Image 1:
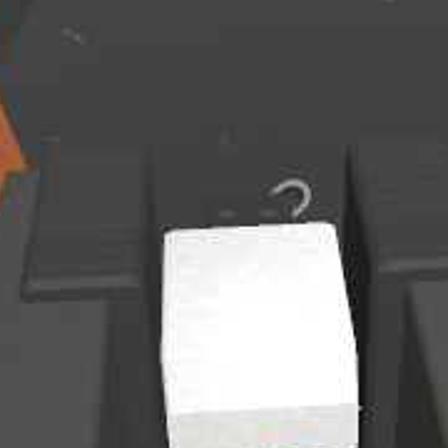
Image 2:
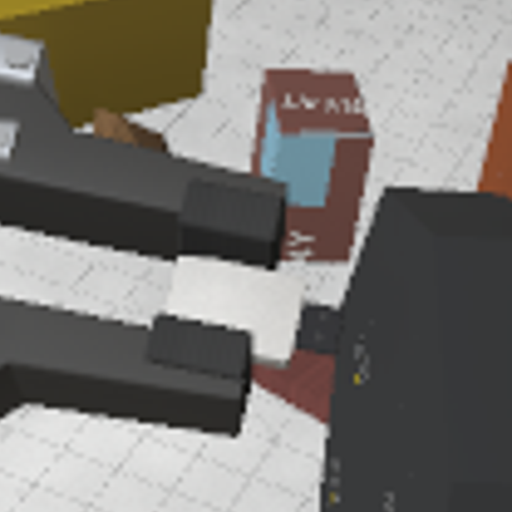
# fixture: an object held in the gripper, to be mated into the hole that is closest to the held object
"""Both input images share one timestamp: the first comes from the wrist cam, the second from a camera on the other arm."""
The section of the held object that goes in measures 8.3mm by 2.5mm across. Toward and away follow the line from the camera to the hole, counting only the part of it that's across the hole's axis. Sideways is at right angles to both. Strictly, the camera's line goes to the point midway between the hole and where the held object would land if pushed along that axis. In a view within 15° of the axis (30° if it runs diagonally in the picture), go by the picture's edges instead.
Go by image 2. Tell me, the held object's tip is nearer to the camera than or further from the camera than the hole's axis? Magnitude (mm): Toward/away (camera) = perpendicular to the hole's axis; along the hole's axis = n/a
3.2 mm nearer
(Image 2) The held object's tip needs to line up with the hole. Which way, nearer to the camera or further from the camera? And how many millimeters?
3.2 mm further
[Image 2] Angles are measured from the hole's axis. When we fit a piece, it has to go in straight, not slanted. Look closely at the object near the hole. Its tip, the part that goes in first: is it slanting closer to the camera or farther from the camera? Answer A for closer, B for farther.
A
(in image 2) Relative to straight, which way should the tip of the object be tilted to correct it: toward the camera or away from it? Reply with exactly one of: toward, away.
away
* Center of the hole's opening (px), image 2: (362, 359)
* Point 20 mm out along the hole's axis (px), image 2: (242, 352)
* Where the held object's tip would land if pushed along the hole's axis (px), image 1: (236, 182)
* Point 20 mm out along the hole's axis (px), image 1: (327, 327)
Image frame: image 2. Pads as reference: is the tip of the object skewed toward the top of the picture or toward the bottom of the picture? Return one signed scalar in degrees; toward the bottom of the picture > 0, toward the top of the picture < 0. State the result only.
0
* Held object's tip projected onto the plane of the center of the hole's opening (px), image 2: (367, 334)
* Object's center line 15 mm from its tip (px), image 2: (250, 314)
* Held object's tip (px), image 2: (340, 333)
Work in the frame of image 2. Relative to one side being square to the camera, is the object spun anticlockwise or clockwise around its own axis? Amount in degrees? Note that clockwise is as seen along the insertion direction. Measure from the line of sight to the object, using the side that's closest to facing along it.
Can't tell exactly from this view: somewhere between 1 deg anticlockwise and 47 deg anticlockwise. I'd look again from closer, or from another side.
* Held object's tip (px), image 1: (246, 203)
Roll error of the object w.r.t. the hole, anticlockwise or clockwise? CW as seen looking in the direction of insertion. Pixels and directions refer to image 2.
Clockwise
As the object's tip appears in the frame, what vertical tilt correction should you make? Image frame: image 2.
Tip tilted up
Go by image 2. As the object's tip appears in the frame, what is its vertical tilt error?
Tip tilted down
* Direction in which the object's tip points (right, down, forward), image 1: [-0.08, -0.60, 0.80]
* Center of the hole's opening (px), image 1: (268, 216)
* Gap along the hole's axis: 4.5 mm
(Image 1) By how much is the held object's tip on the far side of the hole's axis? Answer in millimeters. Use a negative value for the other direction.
-5.1
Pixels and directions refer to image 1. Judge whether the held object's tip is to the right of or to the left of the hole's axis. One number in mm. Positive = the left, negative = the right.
+1.2
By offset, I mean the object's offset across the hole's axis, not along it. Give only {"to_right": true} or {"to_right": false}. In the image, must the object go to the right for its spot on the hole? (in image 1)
{"to_right": true}
